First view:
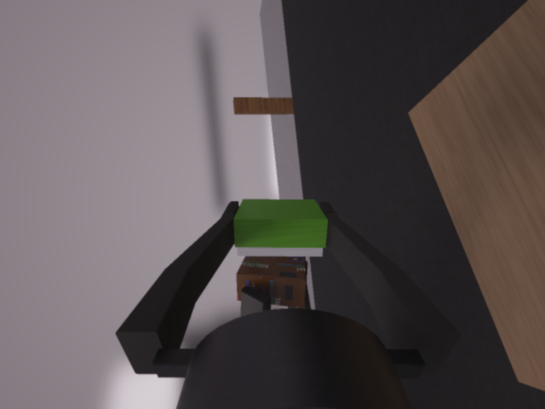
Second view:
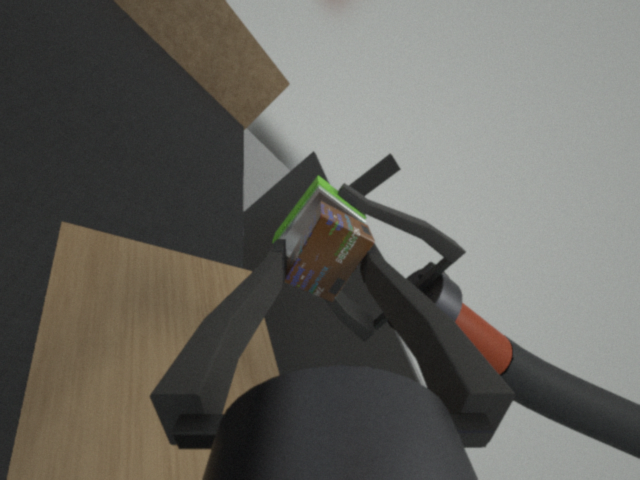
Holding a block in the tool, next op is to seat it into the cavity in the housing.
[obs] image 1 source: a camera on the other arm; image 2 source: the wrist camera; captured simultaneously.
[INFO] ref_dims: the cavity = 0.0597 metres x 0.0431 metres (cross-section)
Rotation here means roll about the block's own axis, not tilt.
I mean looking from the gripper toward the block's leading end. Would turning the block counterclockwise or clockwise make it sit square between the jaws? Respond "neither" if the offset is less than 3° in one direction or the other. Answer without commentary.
Counterclockwise

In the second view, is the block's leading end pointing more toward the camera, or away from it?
Away

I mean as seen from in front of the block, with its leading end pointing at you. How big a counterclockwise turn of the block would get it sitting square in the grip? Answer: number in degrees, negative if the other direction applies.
-27.3

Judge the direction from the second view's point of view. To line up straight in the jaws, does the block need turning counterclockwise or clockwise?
Counterclockwise
